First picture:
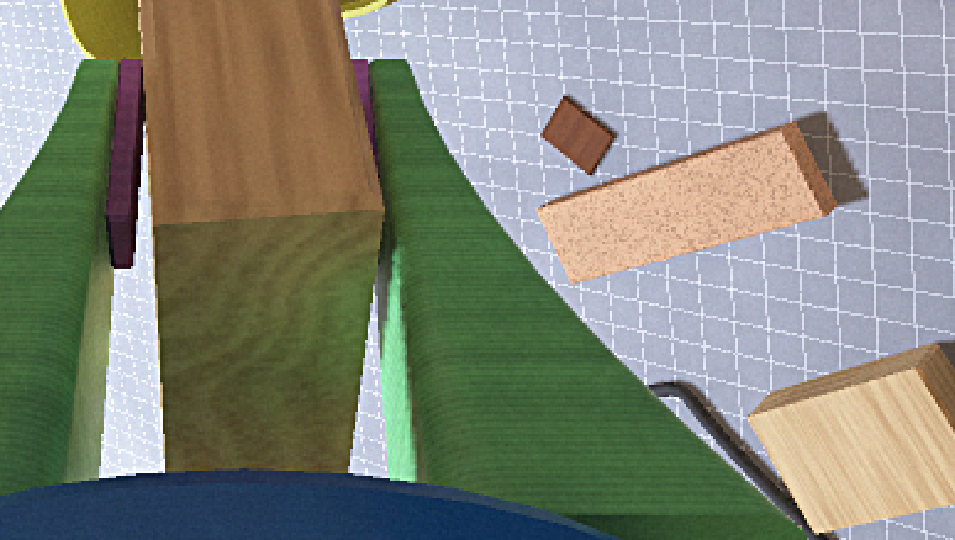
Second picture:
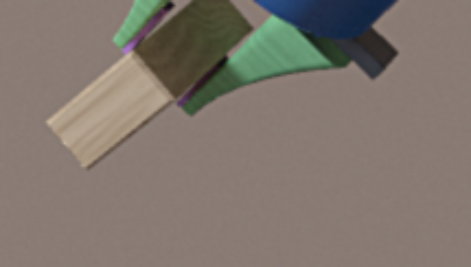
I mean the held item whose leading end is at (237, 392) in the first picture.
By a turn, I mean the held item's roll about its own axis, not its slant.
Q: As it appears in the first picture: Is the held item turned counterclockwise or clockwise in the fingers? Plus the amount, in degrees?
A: counterclockwise, 6 deg

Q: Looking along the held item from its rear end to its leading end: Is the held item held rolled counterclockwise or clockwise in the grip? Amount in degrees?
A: counterclockwise, 6 deg

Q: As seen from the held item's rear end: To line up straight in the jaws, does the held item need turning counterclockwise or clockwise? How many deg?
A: clockwise, 6 deg

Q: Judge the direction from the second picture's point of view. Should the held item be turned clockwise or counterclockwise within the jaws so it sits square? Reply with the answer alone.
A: counterclockwise
